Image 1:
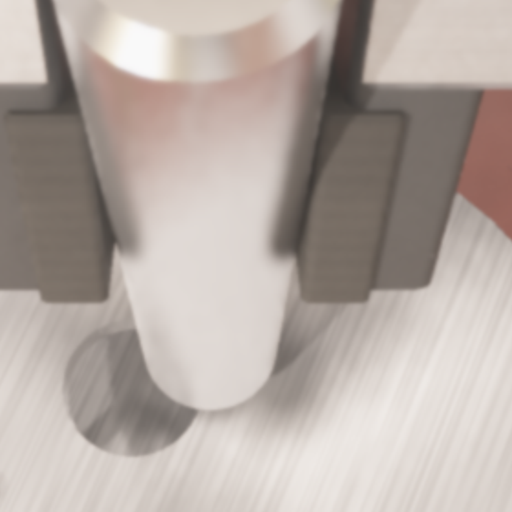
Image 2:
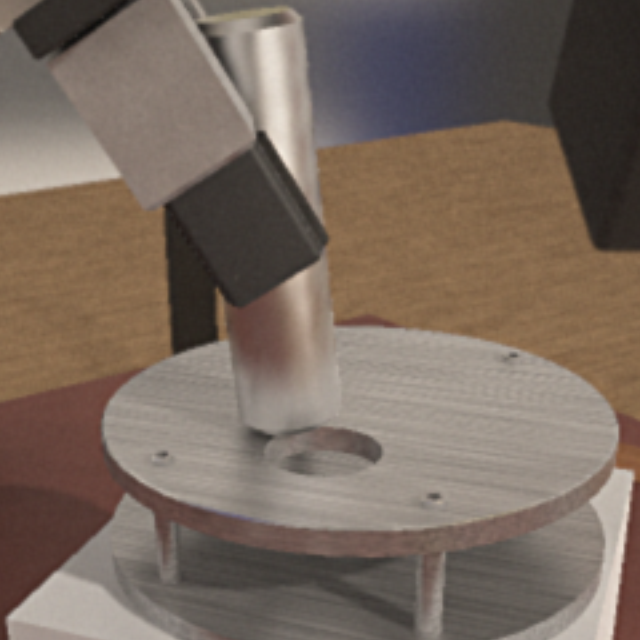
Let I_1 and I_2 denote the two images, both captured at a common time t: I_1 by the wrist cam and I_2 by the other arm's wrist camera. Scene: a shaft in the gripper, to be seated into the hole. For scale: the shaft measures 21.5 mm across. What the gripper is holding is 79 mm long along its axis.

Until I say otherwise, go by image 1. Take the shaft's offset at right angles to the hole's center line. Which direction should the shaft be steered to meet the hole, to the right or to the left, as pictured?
It should be steered to the left.
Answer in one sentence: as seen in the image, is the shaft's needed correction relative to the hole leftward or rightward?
Its needed correction is leftward.
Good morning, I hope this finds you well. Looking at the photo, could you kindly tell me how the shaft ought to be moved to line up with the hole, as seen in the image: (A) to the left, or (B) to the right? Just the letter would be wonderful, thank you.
A
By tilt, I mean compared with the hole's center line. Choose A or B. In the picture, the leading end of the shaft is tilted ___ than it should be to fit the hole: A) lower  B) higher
A
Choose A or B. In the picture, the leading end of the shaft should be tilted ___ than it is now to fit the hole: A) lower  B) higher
B
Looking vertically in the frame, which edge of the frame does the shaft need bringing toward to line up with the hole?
The bottom edge
